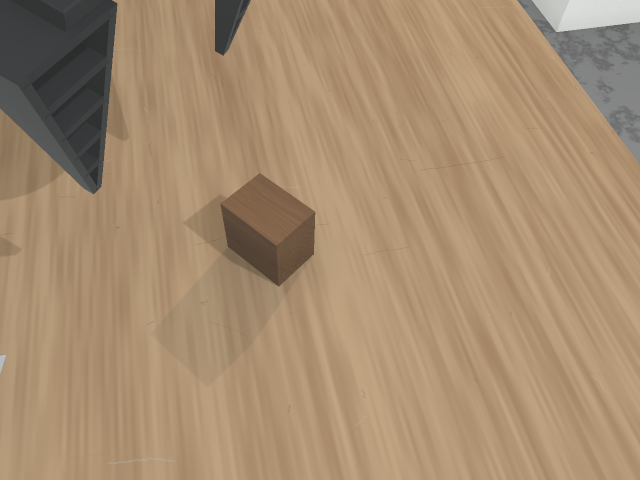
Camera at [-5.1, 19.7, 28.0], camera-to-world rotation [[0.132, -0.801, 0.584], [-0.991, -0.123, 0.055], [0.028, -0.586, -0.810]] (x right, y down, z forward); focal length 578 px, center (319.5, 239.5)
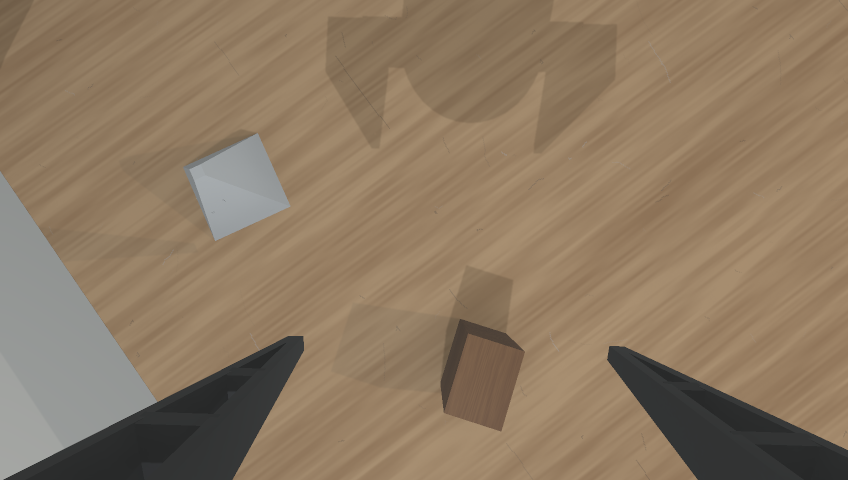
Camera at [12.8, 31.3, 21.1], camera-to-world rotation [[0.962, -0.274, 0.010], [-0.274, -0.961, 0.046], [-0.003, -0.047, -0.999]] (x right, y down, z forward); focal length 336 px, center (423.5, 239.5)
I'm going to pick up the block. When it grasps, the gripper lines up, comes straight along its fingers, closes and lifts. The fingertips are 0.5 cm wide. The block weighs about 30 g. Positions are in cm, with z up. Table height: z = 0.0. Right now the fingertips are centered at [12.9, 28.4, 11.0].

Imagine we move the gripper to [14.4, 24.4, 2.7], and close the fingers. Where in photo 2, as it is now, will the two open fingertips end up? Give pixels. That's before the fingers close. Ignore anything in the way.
[404, 368] and [573, 374]

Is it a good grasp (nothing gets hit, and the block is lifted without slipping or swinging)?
Yes.

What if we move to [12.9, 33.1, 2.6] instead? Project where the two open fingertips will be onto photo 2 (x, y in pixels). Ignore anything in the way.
[336, 222] and [500, 227]

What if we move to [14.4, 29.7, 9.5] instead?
[350, 283] and [615, 291]
